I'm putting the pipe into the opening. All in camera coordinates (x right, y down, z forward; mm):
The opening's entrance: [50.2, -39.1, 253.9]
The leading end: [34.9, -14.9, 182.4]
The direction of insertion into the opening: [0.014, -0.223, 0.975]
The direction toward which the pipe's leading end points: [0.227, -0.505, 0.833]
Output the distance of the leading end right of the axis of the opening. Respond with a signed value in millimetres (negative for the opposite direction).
-14.3
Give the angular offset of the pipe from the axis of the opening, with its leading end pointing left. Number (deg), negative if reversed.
-12.4
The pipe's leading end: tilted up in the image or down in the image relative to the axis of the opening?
up
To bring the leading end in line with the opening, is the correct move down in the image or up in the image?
up
